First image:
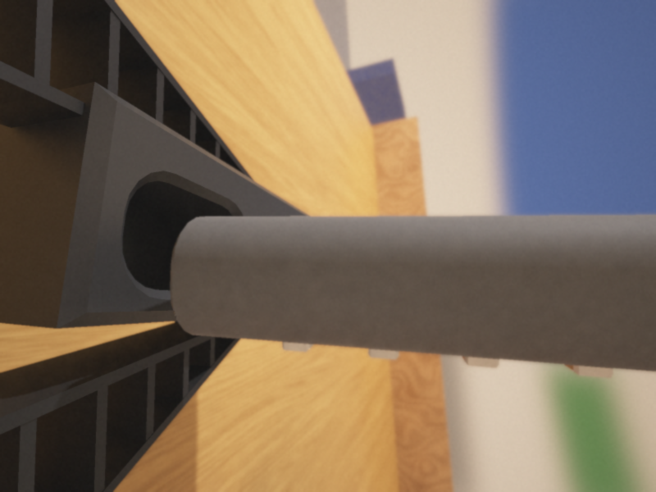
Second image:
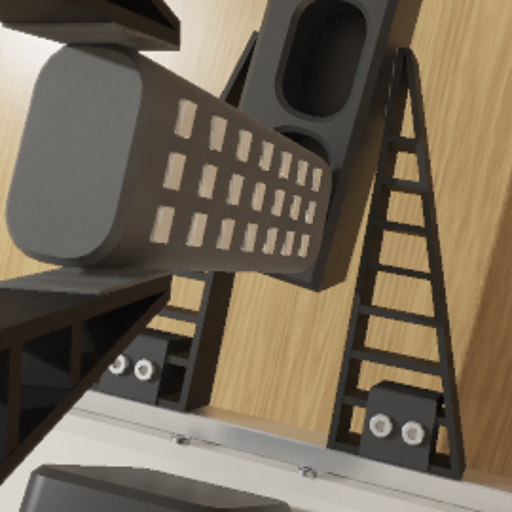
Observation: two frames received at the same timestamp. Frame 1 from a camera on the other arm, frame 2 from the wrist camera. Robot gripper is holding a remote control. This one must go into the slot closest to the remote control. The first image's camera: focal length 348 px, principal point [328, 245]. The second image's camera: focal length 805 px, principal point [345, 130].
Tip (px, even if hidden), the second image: [292, 211]
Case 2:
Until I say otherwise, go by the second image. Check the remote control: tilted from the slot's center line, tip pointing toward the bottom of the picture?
Yes
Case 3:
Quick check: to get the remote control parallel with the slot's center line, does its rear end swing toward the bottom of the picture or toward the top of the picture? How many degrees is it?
Down, 6 degrees
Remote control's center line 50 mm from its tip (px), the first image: [534, 283]
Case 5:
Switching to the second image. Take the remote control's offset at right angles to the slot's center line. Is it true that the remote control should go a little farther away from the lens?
Yes
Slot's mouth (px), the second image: [285, 191]
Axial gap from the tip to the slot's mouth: 8.4 mm
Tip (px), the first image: [222, 272]
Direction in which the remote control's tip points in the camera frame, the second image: [0.22, 0.18, 0.96]
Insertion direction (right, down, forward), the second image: [0.26, 0.06, 0.96]
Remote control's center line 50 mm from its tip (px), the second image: [217, 190]
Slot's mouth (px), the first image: [199, 242]
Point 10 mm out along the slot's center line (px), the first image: [243, 241]
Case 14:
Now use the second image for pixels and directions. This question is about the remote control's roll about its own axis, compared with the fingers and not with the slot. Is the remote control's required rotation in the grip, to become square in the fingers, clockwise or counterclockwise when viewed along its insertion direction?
Counterclockwise
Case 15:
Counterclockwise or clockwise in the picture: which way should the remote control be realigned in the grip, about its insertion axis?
counterclockwise
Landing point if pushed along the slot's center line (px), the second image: [303, 210]
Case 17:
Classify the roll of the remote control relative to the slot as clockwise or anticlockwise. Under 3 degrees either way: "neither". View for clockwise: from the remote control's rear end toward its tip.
Anticlockwise
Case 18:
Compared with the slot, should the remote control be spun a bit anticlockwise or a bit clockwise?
clockwise
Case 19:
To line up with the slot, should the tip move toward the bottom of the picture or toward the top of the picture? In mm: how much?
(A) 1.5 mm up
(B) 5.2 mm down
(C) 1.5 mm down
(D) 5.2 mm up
D
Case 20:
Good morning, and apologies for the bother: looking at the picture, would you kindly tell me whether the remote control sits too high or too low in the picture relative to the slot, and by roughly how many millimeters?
Too low, by 5.2 mm
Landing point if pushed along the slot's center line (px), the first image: [184, 272]
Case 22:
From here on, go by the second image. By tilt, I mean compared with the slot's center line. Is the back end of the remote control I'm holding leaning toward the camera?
Yes.
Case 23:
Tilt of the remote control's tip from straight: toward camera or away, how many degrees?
Away, 3°
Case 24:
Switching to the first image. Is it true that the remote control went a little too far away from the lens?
No
